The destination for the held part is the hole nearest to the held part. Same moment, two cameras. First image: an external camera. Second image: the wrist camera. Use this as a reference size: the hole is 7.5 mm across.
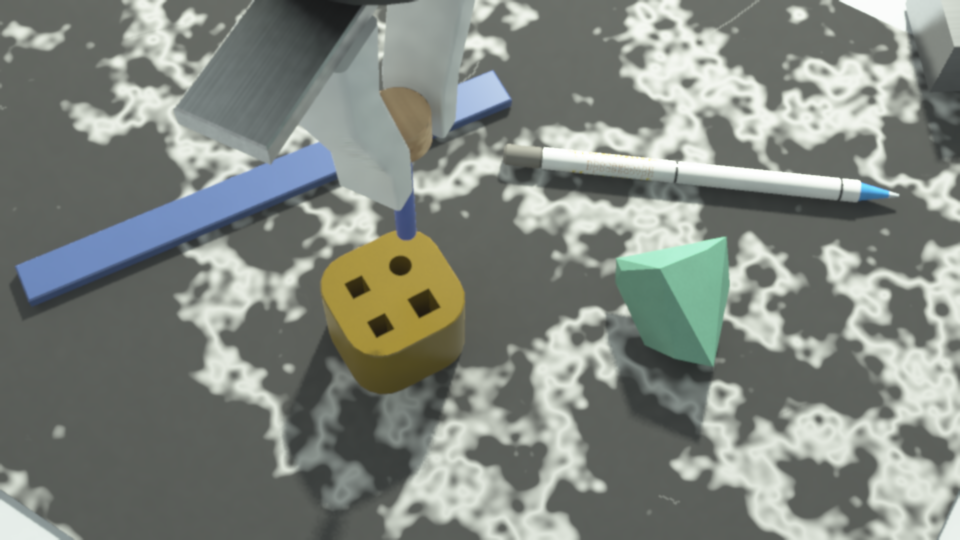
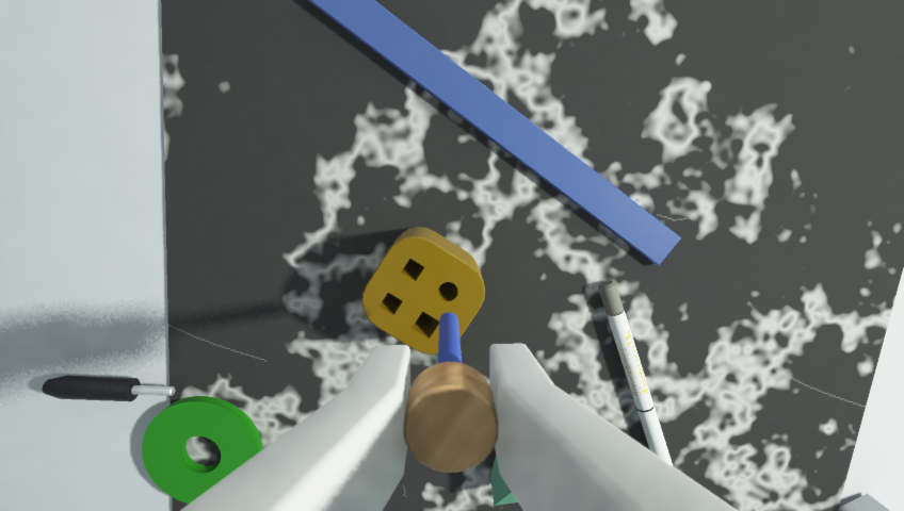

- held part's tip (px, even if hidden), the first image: [406, 232]
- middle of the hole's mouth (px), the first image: [400, 265]
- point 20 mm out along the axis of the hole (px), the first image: [397, 235]
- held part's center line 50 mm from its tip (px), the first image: [399, 143]
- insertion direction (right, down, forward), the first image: [-0.01, 0.46, 0.89]
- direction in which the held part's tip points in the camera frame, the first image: [-0.01, 0.46, 0.89]
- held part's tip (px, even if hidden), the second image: [448, 320]
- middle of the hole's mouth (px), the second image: [448, 291]
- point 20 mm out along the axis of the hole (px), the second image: [448, 306]
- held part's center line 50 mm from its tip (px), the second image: [450, 393]
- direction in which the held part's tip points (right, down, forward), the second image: [-0.01, -0.18, 0.98]
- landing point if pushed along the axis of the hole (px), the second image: [448, 300]
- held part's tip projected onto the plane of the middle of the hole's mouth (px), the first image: [409, 269]
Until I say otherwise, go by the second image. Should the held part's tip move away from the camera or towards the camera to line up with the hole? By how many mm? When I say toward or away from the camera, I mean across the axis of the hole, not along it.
towards, 3.3 mm
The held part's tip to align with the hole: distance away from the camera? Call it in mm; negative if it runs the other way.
-3.3
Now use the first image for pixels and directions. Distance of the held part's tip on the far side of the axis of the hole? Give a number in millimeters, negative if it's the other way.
-1.8
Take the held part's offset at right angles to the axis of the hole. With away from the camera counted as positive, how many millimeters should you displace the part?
1.8 mm
